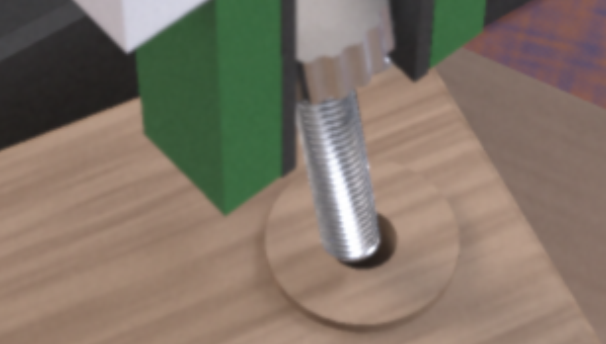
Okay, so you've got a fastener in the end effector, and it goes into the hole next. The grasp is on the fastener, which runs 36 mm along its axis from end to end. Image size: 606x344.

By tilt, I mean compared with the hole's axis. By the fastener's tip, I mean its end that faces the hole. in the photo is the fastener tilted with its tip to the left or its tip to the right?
right
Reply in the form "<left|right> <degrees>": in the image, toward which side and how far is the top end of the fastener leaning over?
left 7.5
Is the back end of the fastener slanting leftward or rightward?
It slants leftward.
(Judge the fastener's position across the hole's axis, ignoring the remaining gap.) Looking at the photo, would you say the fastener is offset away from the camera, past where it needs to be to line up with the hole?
No
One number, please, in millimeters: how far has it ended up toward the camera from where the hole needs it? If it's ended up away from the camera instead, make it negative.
+2 mm
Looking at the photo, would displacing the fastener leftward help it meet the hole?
No
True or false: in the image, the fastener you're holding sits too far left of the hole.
True
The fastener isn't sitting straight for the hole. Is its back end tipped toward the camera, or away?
Away
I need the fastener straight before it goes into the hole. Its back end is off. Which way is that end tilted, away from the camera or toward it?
Away from the camera.
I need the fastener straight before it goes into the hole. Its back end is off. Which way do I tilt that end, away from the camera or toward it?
Toward the camera.
